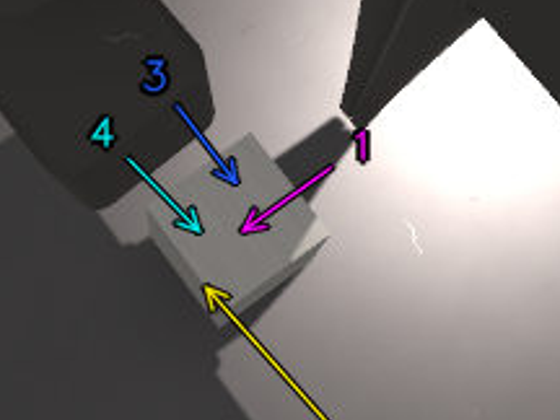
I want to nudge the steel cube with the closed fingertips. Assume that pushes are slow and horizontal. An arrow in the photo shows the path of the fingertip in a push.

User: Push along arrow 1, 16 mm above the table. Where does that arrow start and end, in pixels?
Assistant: From [331, 167] to [243, 230]

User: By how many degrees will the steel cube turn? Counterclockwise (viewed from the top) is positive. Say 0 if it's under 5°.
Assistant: 0
